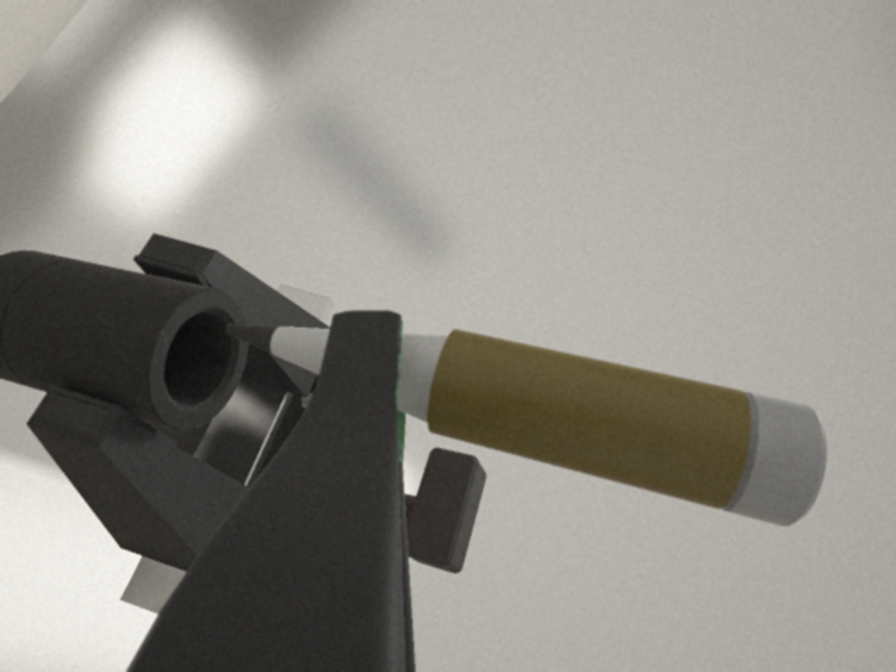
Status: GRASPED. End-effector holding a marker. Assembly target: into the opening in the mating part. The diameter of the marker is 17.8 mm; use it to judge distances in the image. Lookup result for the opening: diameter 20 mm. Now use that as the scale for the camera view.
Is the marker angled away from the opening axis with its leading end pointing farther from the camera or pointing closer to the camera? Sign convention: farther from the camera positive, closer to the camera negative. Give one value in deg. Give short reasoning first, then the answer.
If it were straight, the marker would be seen about 55° from end-on
It's seen about 55° from end-on
Its tail end leans 55 - 55 = 0°
Answer: 0
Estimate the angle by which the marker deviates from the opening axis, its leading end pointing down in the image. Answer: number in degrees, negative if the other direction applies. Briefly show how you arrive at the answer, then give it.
Leading end at (229, 329)
50 mm back along its center line: (490, 391)
If it were straight, that would be at (490, 389)
The difference has a component of 2.5 px down in the image
At about 6.13 px/mm, that's 2.5 / 6.13 = 0.4 mm
Its tail end leans asin(0.4 / 50) = 0° that way
Answer: 0
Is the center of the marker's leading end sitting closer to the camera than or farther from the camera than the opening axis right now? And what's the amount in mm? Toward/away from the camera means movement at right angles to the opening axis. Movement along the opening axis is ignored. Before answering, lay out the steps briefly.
Leading end at (229, 329), opening at (205, 360)
Gap along the axis ≈ 10.4 mm
Pushed straight in, it lands at (182, 318)
Its miss has a component of 33.0 px closer to the camera
Scale that way ≈ 3.38 px/mm
Offset = 33.0 / 3.38 = 9.8 mm
Answer: closer, 9.8 mm
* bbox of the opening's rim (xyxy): [168, 313, 235, 407]
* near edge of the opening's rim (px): (171, 353)
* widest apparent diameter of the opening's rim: 98 px
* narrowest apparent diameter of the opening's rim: 62 px
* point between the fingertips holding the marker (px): (373, 350)
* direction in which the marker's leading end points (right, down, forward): [-0.95, -0.21, 0.24]
